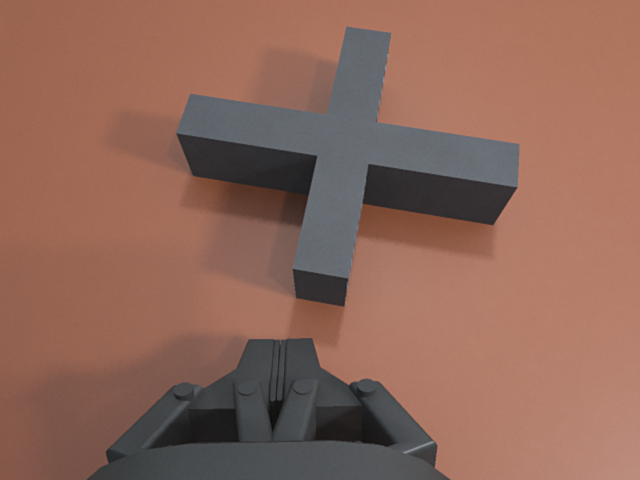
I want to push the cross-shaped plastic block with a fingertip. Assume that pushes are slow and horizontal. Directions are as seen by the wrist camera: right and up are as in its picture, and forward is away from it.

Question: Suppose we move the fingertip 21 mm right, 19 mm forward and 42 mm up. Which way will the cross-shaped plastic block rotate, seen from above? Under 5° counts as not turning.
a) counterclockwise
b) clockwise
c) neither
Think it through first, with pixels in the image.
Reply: The push goes from [281, 362] to [352, 214].
In the image, it goes mostly up.
The center of mass is at [345, 161].
The push's line passes right of the center of mass.
Pushing up, right of the center of mass, turns it counterclockwise.
Answer: a
